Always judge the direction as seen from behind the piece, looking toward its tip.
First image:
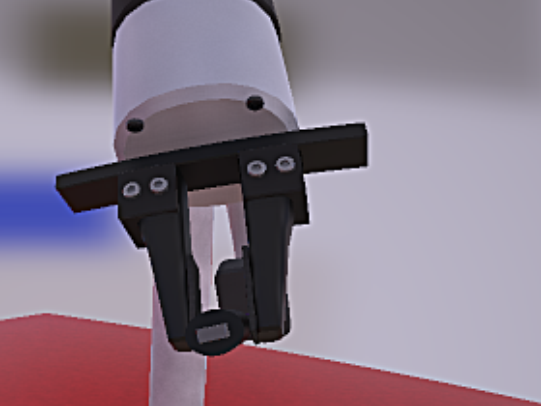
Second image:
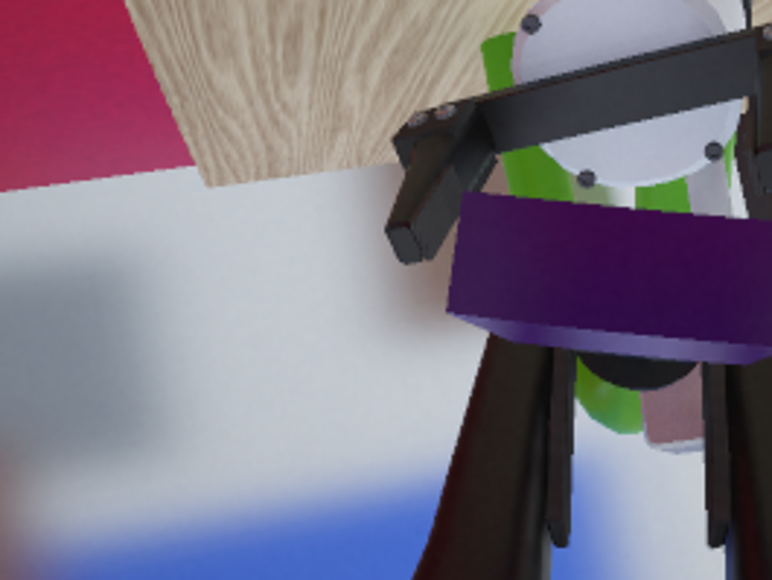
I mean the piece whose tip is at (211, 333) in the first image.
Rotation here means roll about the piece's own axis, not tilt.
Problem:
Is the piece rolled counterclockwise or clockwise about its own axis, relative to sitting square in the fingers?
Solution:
clockwise
